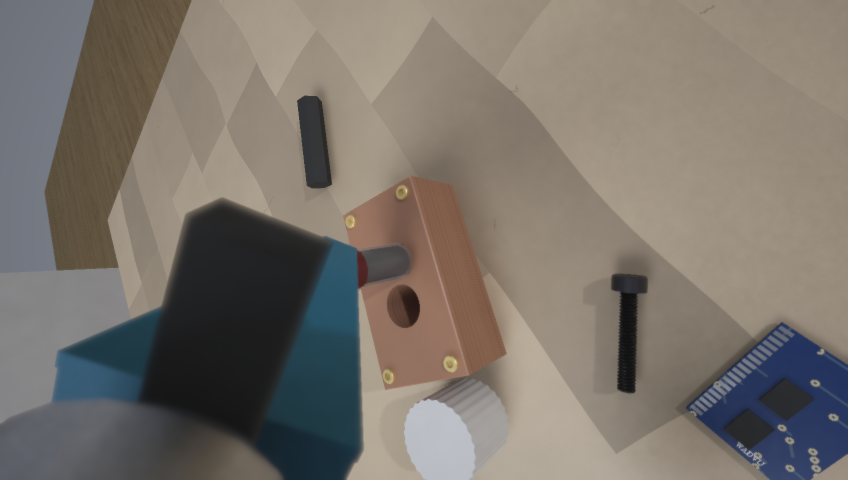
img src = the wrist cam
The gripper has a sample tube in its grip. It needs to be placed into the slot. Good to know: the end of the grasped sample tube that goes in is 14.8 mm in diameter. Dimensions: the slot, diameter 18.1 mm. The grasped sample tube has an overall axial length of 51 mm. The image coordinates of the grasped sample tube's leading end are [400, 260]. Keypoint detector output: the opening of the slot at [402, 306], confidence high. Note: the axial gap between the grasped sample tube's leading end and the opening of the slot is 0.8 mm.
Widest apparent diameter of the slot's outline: 44 px
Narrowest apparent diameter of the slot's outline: 33 px
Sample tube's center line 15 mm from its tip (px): [374, 265]
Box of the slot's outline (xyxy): [386, 284, 420, 327]
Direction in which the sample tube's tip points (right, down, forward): [0.63, -0.07, 0.77]
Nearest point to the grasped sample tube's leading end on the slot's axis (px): [401, 306]
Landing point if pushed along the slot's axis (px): [401, 260]
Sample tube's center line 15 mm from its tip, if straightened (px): [375, 261]
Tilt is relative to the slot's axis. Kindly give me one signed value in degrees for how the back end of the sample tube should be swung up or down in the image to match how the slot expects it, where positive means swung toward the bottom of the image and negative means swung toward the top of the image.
-5°
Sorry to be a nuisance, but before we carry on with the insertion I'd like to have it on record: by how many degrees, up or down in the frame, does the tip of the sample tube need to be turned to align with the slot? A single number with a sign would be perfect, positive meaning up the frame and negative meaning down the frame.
-5°
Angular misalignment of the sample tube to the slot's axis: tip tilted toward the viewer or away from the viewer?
Toward
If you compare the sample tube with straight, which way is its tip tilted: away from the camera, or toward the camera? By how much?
Toward the camera, 3 degrees
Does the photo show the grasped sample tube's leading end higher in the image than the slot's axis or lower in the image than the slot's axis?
Higher
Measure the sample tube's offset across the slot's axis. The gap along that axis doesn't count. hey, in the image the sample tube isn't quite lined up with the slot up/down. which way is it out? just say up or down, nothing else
up
